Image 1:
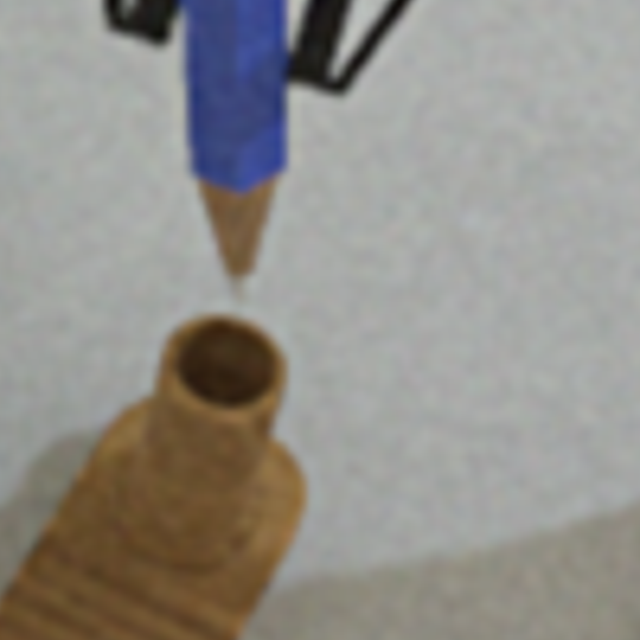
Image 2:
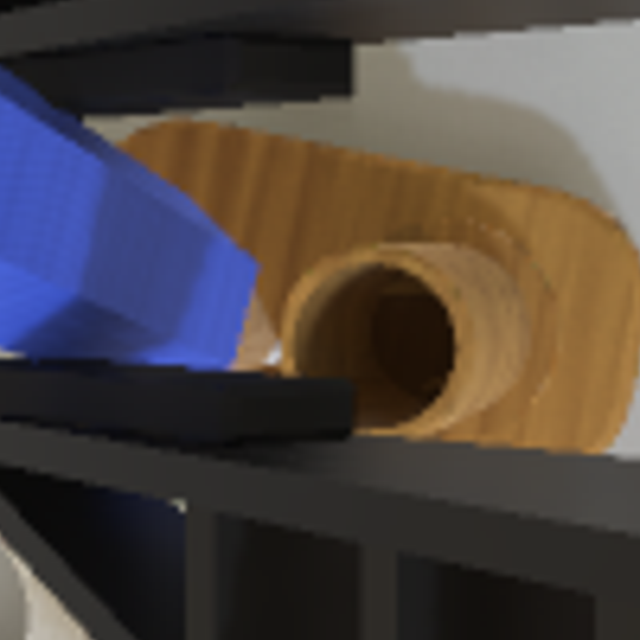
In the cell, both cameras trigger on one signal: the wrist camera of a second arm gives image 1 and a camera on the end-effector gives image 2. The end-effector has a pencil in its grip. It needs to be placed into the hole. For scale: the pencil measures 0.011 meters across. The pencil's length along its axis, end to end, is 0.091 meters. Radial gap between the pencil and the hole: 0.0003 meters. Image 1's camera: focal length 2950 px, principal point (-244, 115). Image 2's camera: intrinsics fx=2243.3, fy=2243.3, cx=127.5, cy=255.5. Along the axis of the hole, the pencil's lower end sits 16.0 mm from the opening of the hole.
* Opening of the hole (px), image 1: (225, 364)
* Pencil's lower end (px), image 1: (240, 301)
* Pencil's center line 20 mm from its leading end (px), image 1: (237, 177)
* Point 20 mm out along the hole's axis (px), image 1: (254, 257)
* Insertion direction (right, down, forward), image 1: [-0.03, 0.62, 0.78]
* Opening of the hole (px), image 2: (373, 346)
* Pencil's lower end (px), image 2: (273, 354)
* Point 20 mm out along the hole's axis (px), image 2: (304, 361)
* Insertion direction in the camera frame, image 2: [0.31, -0.01, 0.95]
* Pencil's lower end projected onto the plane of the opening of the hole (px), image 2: (330, 343)
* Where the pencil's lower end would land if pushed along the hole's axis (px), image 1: (216, 385)
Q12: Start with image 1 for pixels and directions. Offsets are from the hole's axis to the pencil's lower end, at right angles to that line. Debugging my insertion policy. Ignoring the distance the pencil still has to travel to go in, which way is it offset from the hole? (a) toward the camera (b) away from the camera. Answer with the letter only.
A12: a
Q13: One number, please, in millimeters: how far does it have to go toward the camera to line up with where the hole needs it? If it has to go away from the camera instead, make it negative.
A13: -3 mm
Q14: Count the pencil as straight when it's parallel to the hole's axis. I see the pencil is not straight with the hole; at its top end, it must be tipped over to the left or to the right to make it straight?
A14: It must be tipped to the right.
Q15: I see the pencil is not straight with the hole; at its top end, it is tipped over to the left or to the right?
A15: It is tipped to the left.
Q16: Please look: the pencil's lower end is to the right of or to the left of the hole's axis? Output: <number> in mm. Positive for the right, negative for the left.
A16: 0
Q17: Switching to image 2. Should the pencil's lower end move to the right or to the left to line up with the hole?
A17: Right
